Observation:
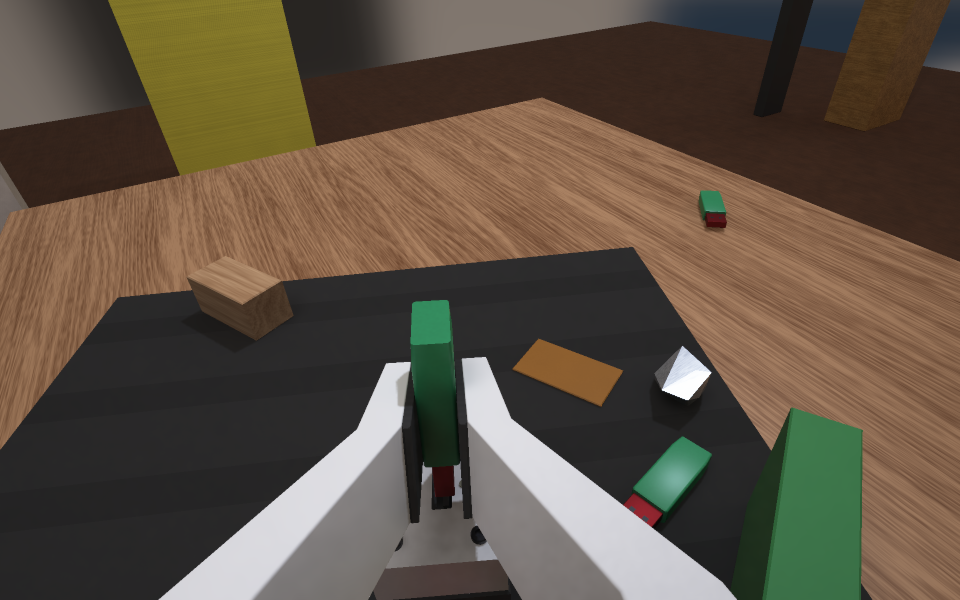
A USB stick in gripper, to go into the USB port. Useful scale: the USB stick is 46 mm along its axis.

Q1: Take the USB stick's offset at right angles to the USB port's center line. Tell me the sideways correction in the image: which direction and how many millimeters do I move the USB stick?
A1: Left, 1.0 mm
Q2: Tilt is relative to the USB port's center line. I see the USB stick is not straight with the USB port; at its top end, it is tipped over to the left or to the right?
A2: It is tipped to the right.
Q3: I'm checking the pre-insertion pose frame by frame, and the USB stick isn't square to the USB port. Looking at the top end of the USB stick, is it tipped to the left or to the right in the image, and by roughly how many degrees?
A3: To the right, about 1.9°
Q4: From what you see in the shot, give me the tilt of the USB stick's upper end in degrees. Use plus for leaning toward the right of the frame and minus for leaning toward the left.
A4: 1.9°
